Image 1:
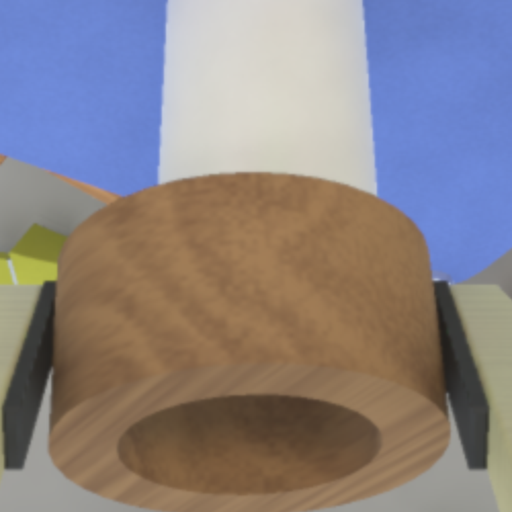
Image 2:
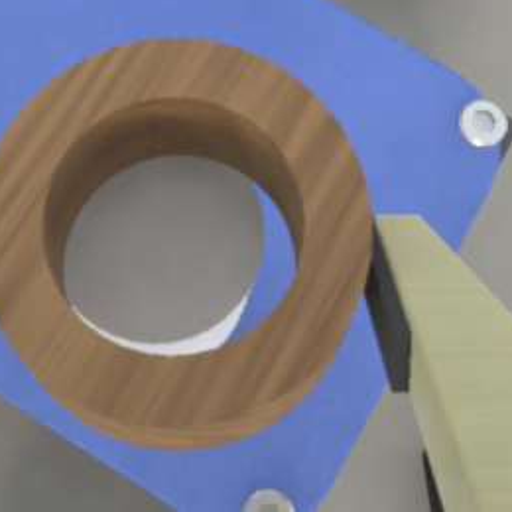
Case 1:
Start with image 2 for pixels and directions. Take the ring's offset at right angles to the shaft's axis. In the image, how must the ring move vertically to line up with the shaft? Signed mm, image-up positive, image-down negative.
+4.1 mm
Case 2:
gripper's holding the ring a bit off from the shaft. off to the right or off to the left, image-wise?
to the right
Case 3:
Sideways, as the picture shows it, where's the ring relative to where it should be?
Too far right
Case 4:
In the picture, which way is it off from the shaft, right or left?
right
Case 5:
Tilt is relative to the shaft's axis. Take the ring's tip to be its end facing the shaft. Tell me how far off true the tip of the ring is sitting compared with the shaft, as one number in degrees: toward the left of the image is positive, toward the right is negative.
-2°
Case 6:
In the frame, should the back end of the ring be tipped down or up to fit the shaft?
down
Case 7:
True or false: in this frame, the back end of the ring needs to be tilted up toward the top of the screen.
False
